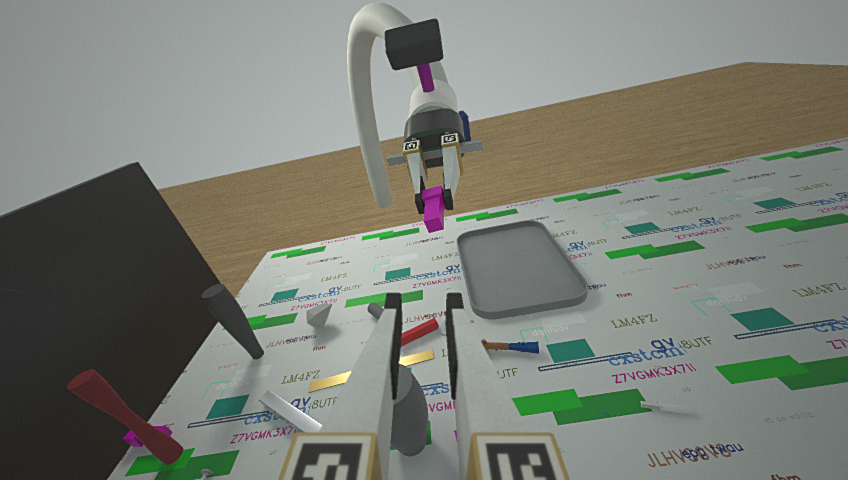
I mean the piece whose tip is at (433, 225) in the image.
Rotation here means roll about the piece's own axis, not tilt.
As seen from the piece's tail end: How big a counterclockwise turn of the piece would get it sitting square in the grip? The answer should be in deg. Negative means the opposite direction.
7.9
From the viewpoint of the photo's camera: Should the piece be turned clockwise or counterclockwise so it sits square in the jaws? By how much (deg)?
7.9° clockwise
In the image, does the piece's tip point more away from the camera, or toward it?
toward
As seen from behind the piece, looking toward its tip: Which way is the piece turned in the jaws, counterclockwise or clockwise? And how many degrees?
7.9° clockwise
